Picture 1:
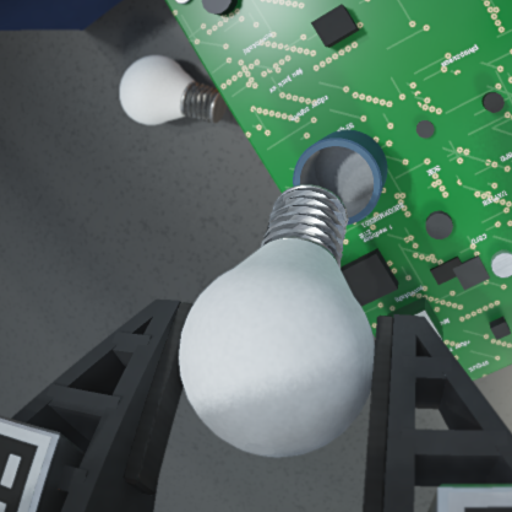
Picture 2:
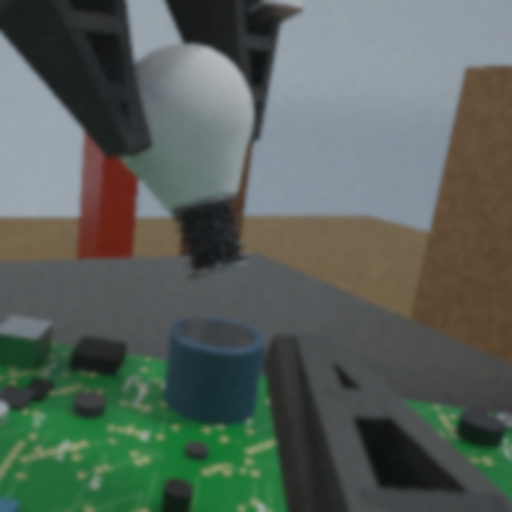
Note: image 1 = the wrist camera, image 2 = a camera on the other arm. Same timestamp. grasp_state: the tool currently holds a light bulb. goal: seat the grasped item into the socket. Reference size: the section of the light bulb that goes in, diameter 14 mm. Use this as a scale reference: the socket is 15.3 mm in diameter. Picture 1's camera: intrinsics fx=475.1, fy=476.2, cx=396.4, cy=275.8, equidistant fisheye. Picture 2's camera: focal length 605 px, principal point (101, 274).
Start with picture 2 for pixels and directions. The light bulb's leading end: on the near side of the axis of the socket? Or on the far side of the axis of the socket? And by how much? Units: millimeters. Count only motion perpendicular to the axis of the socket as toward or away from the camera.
far side, 4 mm
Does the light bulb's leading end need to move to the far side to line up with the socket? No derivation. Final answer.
no
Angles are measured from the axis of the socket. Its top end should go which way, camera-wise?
Toward the camera.
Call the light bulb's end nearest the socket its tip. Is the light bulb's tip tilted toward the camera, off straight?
Yes.
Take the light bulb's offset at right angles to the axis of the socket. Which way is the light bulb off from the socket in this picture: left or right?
left
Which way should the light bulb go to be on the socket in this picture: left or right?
right
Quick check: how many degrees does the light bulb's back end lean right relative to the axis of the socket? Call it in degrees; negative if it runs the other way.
-21
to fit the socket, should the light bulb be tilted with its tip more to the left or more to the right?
left
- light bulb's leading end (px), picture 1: (311, 212)
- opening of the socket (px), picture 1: (336, 183)
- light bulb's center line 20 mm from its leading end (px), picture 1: (290, 298)
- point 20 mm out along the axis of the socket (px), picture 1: (314, 211)
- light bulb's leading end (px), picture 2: (219, 270)
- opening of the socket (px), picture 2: (217, 332)
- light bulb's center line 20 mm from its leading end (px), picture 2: (194, 172)
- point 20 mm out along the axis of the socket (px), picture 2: (230, 232)
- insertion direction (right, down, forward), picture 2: [-0.06, 0.96, 0.28]
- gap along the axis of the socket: 11 mm
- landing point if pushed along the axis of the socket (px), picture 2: (213, 325)
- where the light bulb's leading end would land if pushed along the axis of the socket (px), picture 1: (323, 196)
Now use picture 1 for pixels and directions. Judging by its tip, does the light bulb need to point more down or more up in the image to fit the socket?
down
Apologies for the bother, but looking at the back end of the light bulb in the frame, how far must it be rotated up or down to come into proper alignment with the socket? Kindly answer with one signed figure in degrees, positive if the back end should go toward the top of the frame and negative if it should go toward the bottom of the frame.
+24°
